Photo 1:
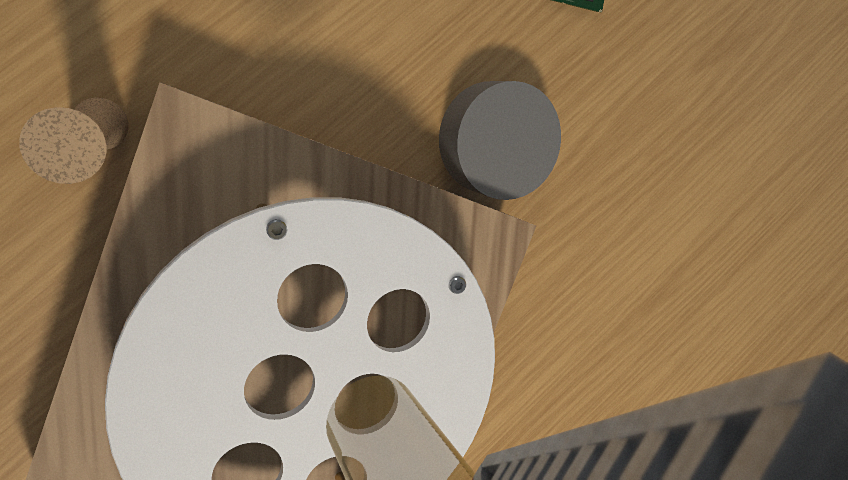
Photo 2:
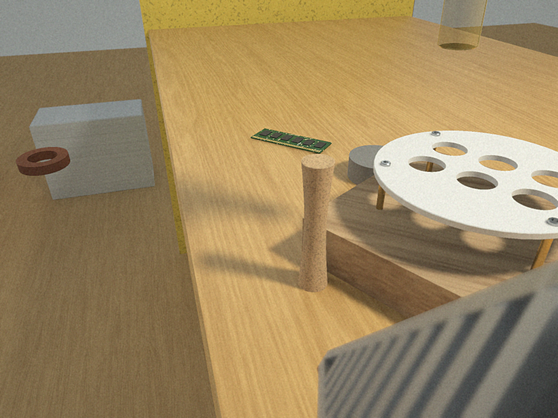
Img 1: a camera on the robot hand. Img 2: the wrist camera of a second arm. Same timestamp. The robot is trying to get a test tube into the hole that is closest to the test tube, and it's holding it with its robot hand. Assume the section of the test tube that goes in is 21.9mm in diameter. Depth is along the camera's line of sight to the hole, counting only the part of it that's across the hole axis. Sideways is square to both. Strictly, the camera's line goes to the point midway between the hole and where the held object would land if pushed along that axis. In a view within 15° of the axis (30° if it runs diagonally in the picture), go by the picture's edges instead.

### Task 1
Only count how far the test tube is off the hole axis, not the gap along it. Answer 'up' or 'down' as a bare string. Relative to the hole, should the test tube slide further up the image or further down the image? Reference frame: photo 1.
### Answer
up
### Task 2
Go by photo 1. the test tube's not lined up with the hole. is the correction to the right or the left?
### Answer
to the right
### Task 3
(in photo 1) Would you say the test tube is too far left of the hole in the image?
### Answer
Yes
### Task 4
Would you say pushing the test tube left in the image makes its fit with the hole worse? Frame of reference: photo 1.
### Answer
Yes
